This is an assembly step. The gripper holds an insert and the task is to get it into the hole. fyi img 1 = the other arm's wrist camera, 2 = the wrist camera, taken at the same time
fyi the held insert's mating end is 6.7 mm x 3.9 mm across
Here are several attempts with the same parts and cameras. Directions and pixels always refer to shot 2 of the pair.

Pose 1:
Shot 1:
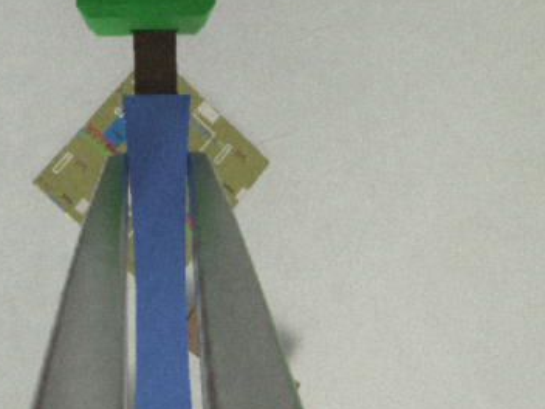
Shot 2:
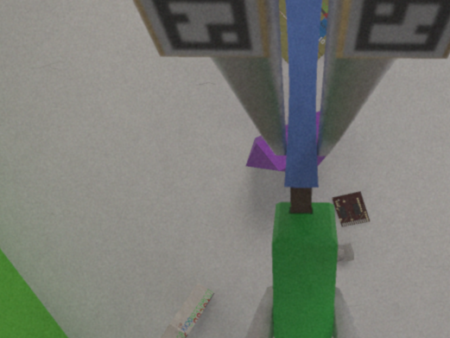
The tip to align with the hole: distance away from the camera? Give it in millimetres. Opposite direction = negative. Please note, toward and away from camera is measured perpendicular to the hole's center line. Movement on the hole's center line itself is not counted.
0.0
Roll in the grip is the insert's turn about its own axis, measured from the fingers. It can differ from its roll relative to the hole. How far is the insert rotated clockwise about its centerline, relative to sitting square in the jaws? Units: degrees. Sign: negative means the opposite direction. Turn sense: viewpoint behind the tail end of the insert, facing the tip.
0
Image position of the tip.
(301, 209)
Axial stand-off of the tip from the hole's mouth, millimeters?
0.2 mm

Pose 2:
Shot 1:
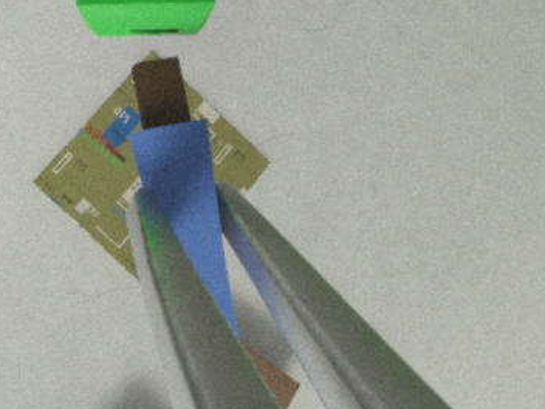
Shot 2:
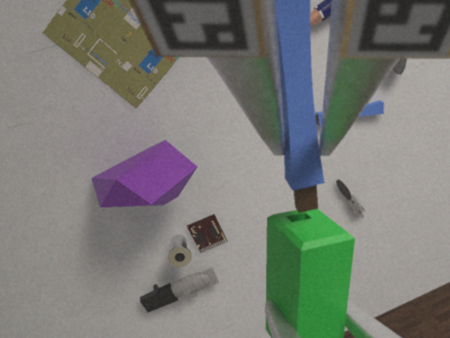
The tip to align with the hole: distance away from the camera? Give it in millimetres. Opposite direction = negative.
+3.9
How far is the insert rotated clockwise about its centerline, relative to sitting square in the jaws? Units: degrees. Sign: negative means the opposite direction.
-17
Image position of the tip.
(306, 208)
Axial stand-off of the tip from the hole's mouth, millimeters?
5.2 mm

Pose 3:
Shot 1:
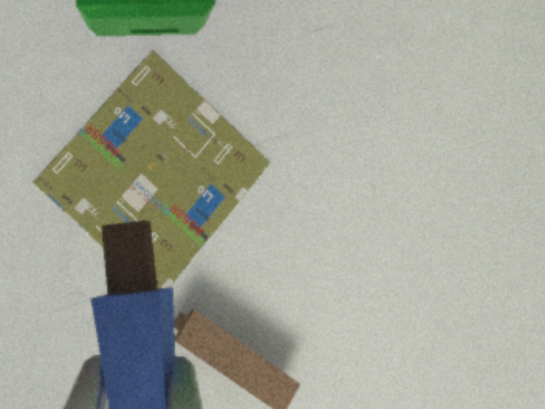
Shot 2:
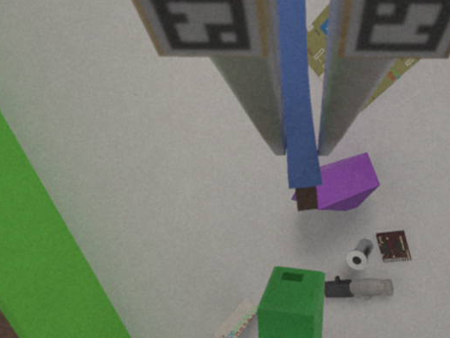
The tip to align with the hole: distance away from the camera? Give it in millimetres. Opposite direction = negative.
+1.8
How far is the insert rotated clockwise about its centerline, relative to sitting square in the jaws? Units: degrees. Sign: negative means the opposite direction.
-5
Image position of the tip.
(307, 206)
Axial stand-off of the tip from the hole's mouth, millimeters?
29.4 mm

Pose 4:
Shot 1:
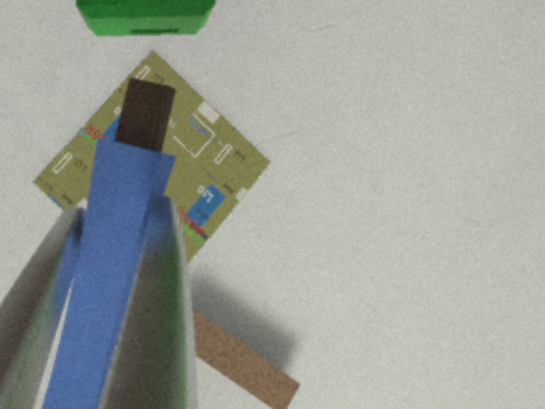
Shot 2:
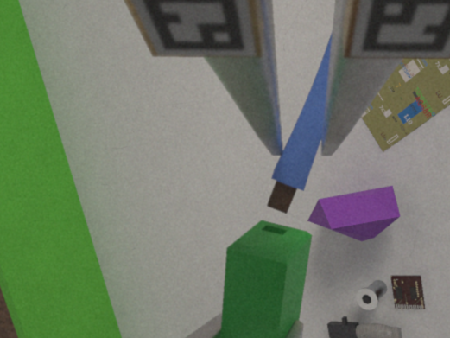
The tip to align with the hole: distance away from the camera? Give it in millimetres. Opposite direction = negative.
+1.3
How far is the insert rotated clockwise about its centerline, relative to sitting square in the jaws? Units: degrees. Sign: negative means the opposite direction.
+3
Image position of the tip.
(277, 207)
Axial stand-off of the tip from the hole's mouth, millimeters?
8.3 mm

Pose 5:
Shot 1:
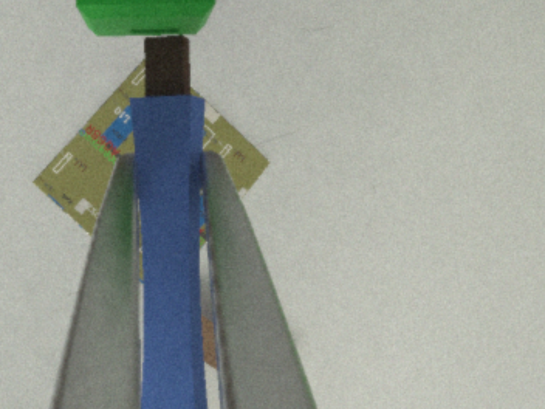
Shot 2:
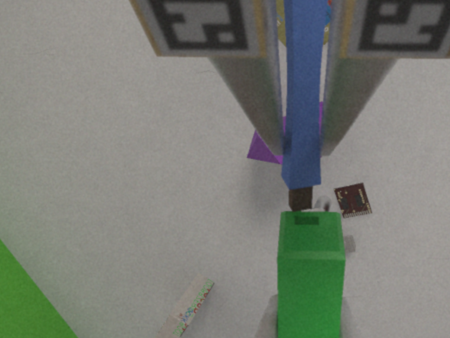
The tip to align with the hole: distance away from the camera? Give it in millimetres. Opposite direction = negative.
-7.4
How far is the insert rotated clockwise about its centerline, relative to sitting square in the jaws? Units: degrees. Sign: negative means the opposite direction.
-19
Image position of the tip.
(300, 207)
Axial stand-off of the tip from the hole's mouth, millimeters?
0.3 mm
